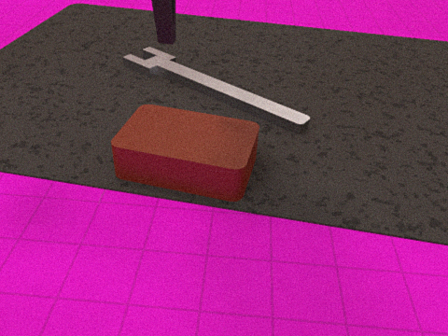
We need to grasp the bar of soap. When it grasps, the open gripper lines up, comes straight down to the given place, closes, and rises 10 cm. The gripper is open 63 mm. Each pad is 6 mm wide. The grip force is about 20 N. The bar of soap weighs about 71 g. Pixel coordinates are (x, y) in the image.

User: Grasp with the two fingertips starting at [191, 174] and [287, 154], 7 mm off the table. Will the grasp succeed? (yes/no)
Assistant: no
